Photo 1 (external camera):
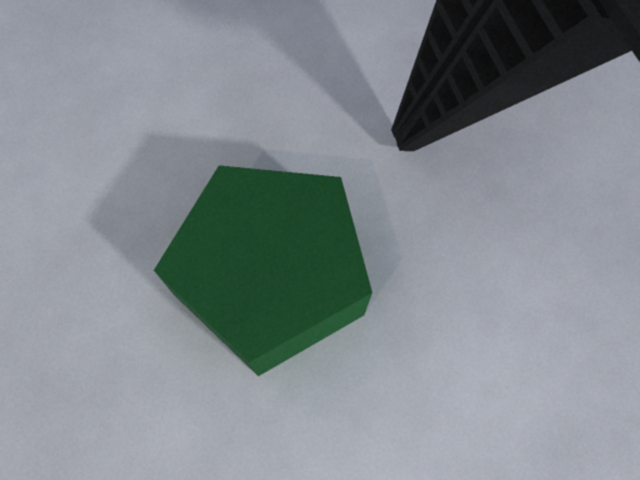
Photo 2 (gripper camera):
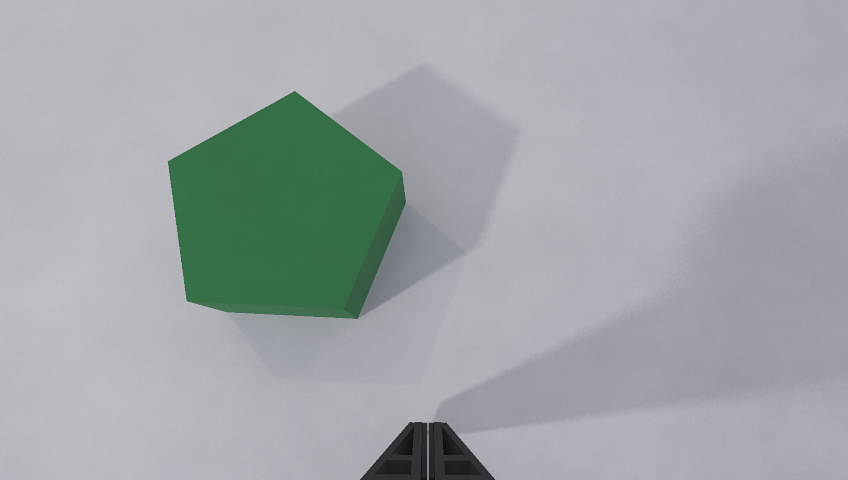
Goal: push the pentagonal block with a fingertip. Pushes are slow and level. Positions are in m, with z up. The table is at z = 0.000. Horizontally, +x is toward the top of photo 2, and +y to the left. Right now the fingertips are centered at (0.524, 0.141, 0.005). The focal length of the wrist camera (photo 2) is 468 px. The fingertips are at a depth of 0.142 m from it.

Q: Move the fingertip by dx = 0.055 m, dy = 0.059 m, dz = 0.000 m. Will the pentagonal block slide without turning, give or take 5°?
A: No.

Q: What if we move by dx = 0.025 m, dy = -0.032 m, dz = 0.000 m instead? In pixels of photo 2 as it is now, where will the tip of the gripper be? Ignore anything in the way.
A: (529, 348)
